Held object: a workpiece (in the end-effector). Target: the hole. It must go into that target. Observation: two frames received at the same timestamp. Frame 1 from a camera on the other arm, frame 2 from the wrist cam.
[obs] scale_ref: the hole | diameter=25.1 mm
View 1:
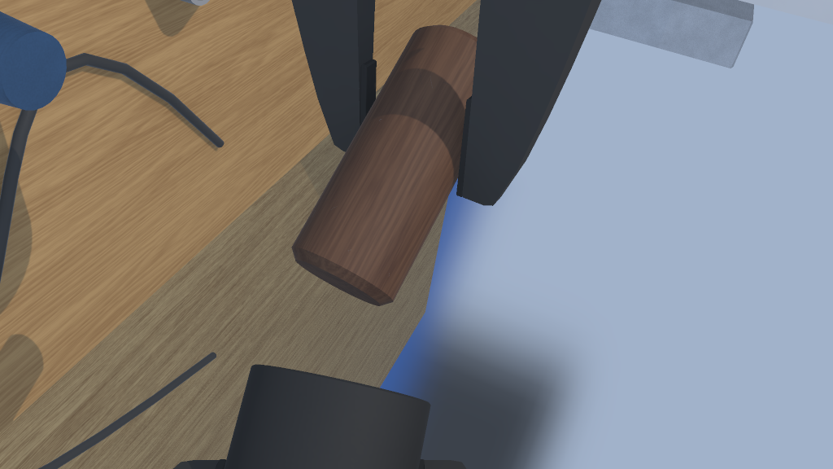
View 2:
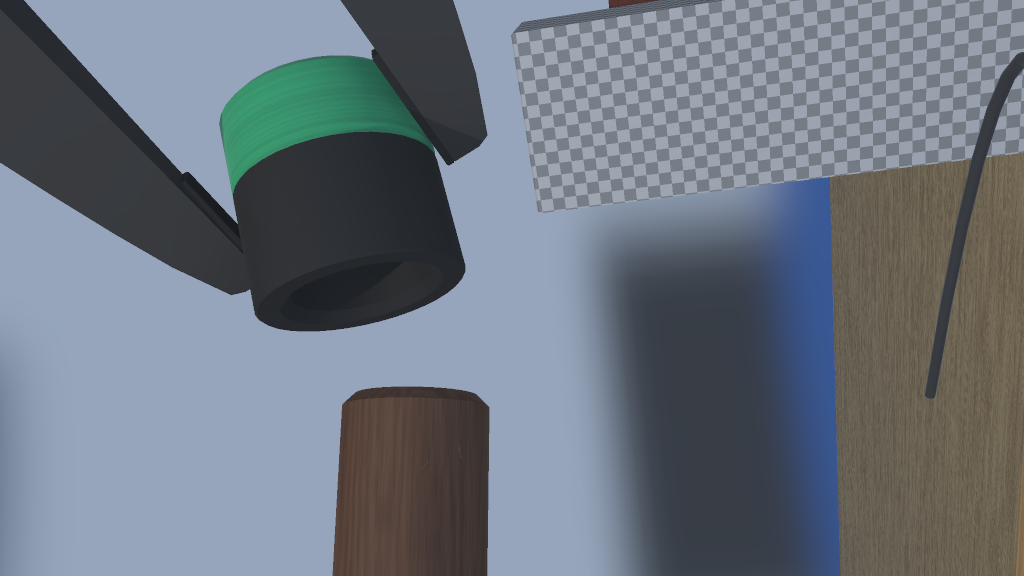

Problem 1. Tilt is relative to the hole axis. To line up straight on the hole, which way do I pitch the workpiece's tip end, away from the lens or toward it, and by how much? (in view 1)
Toward the lens, 4°
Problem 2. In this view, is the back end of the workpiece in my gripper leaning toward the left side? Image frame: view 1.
No
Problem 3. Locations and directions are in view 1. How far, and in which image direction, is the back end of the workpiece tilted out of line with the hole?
15° to the right
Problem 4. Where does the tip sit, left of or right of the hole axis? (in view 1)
Left
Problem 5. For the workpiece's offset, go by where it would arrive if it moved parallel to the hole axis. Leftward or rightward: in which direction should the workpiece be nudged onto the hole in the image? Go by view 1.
Rightward
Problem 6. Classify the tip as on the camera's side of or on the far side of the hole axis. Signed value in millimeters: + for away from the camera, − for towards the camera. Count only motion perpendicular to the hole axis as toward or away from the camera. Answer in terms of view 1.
0
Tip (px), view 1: x=337, y=283
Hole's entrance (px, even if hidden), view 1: x=342, y=384
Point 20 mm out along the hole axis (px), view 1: x=363, y=291
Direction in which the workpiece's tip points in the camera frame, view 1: [-0.46, 0.86, -0.21]
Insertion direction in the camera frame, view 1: [-0.20, 0.94, -0.27]
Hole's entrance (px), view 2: x=363, y=294
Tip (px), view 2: x=416, y=395
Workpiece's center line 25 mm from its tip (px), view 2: x=411, y=549
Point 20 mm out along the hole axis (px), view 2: x=388, y=402
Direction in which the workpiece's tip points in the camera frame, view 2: [0.01, -0.97, 0.25]
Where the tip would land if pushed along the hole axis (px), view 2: x=390, y=283
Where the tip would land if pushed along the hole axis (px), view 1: x=314, y=378
